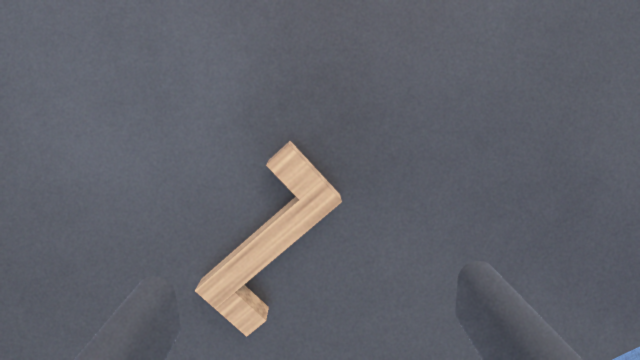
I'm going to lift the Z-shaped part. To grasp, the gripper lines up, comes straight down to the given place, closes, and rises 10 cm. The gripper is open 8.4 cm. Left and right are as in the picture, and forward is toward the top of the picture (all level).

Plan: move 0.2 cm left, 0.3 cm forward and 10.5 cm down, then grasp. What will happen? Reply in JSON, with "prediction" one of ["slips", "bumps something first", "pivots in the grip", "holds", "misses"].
{"prediction": "holds"}
